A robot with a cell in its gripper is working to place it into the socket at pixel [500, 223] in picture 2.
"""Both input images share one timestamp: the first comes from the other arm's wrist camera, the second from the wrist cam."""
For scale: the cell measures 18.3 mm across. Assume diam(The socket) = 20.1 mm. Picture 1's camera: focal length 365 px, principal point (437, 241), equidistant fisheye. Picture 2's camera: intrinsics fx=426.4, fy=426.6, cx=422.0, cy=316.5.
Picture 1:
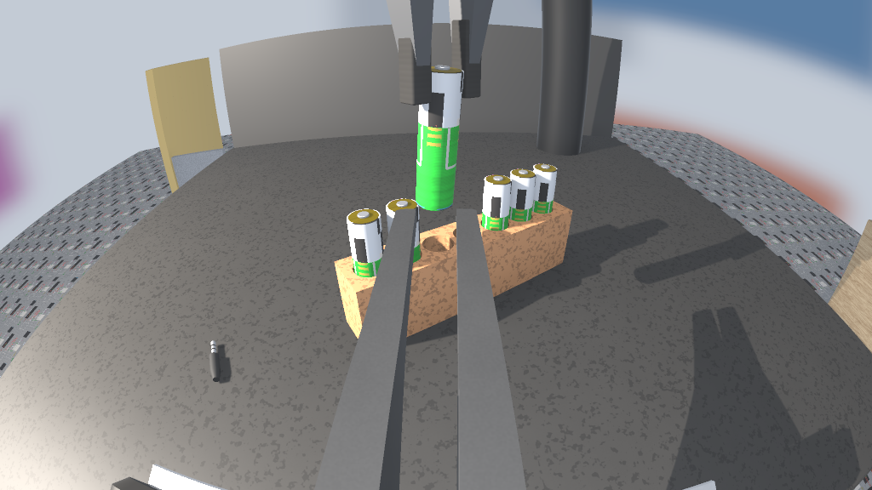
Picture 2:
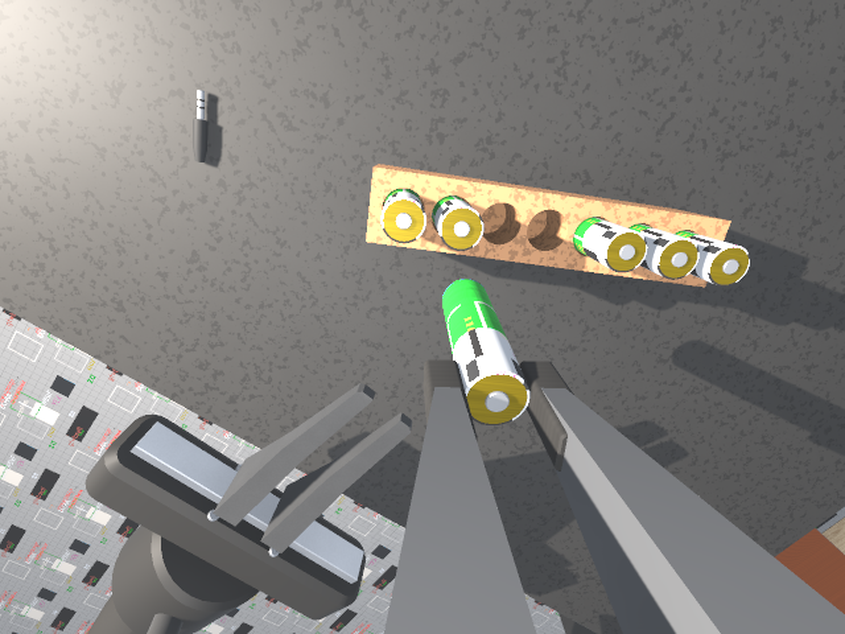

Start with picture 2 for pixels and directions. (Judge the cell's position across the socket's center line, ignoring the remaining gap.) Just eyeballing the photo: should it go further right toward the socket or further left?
It should go further right.
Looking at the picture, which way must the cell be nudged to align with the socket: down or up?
Up
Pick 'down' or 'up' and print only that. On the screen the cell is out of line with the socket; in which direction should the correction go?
up
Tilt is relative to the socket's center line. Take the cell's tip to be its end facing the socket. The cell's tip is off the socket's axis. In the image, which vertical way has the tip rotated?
Up
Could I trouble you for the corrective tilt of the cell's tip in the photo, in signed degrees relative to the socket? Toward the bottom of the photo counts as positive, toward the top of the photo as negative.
+6°
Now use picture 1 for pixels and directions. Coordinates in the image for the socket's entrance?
(438, 243)
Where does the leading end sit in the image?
(434, 202)
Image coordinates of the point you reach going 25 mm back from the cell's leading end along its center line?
(437, 154)
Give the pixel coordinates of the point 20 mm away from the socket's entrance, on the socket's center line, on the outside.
(438, 215)
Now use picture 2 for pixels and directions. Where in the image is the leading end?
(464, 299)
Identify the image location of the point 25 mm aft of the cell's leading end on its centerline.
(474, 328)
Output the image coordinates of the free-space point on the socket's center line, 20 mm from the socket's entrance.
(510, 231)
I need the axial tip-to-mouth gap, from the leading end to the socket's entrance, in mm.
43.6
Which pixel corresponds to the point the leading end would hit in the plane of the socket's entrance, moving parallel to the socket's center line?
(452, 271)
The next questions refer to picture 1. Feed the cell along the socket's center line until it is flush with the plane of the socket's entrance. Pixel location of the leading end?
(435, 273)
